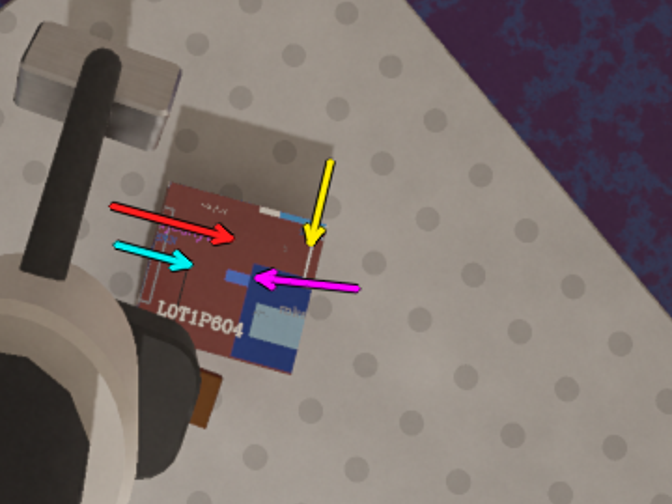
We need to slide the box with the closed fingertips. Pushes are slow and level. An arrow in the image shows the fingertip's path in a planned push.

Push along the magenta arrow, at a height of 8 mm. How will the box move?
It slides along with almost no turn.

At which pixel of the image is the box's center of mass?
[227, 274]

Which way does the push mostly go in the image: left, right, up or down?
left

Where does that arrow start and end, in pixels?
From [356, 288] to [258, 278]
